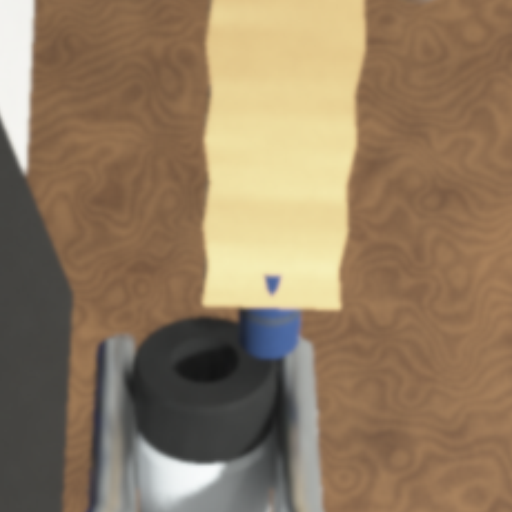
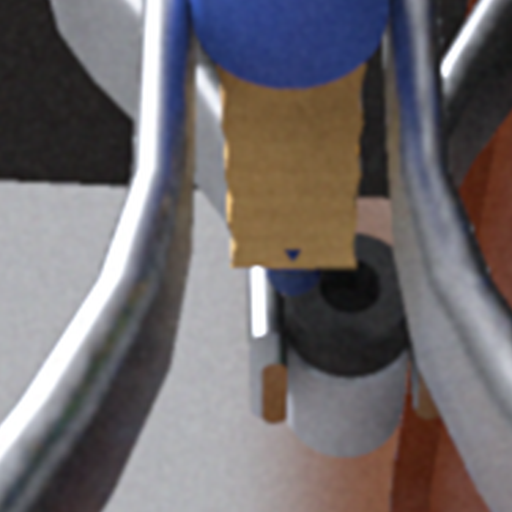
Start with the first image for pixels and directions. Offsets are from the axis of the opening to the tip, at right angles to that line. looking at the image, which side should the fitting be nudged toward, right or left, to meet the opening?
left
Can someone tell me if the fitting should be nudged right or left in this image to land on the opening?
It should be nudged left.
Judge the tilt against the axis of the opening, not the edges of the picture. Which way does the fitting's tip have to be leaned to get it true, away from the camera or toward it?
Away
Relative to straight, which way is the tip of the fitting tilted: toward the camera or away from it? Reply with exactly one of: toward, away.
toward
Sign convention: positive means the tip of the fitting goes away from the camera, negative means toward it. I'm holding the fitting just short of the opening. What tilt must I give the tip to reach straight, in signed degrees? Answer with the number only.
2
